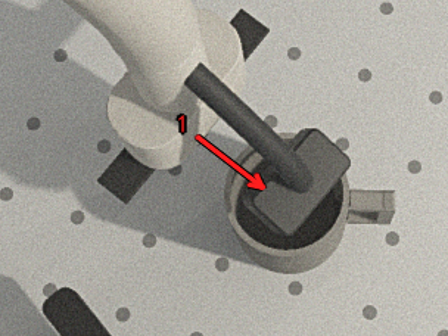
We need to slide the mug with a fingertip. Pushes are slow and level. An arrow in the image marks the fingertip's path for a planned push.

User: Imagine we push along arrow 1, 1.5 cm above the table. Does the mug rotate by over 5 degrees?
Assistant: No.
